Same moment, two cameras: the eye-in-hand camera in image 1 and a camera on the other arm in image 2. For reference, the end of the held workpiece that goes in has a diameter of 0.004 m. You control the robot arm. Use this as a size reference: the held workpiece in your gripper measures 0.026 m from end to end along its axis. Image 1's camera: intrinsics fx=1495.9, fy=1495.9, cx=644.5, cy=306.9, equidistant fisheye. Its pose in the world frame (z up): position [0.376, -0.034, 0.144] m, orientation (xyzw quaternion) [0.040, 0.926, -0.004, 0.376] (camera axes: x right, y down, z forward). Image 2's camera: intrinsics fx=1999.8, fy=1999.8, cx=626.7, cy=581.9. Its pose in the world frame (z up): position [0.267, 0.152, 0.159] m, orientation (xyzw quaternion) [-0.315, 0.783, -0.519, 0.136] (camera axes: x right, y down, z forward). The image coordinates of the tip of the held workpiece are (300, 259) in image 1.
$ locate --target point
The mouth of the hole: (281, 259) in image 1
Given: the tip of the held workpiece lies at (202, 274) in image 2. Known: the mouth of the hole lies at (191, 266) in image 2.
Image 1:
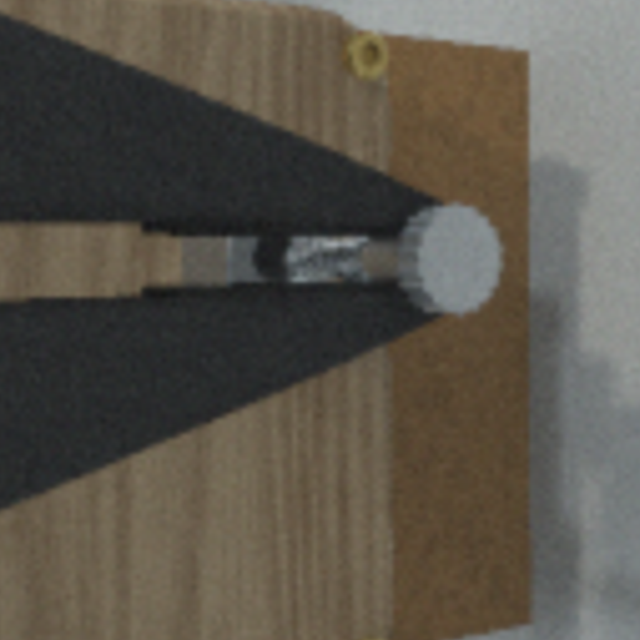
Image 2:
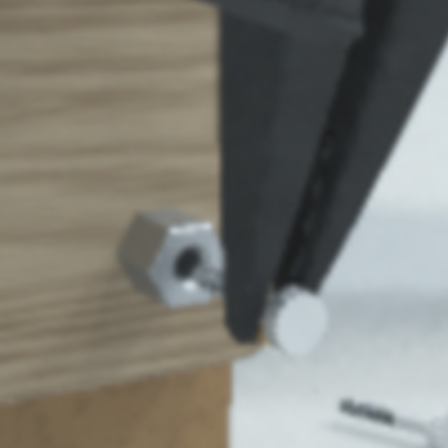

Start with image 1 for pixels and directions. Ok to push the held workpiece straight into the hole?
Yes. It's lined up and straight, so push it straight in.
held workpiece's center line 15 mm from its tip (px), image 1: (386, 259)
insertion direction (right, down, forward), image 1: [-0.72, -0.02, 0.70]
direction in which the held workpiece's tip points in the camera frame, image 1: [-0.72, -0.03, 0.70]
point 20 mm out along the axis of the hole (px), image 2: (265, 303)
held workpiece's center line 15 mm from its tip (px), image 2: (258, 302)
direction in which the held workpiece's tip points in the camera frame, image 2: [-0.70, -0.38, 0.61]
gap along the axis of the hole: 3.1 mm
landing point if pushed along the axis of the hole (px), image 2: (191, 269)
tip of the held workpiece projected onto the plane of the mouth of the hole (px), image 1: (284, 259)
